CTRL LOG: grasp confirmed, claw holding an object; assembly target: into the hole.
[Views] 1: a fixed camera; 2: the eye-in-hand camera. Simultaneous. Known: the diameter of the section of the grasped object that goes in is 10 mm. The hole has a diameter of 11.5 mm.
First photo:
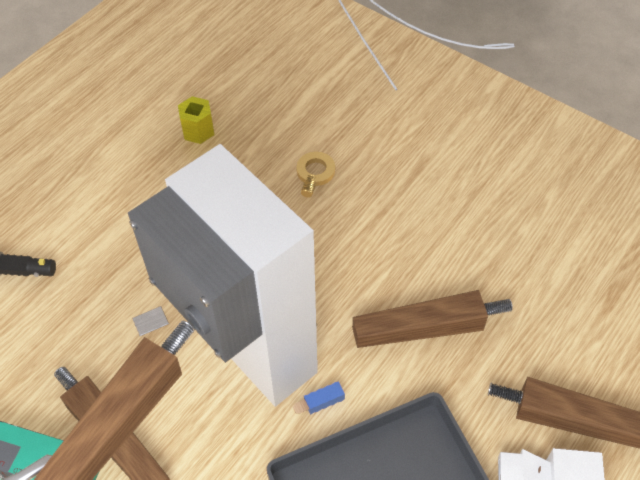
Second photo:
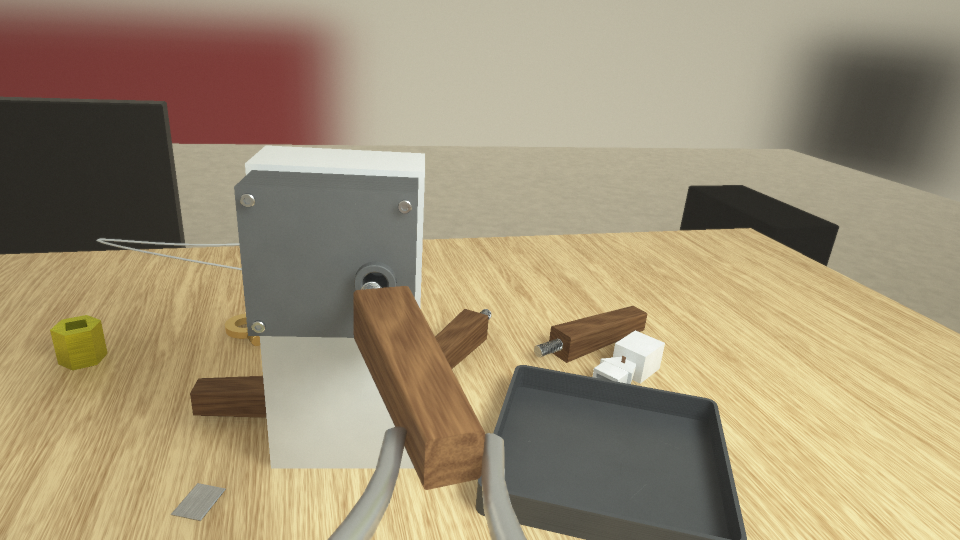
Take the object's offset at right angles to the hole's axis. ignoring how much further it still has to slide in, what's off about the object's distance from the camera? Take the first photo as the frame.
it's too far
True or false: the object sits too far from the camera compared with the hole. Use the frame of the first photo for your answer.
True
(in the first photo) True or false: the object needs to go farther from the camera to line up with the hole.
False
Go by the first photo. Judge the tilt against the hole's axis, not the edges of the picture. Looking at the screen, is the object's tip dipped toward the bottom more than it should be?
No
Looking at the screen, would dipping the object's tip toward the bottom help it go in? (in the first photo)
Yes
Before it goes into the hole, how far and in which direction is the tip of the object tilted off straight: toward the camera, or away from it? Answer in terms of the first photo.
9° away from the camera
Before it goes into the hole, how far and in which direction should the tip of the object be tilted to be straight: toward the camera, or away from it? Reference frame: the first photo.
9° toward the camera
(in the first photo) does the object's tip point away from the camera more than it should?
yes
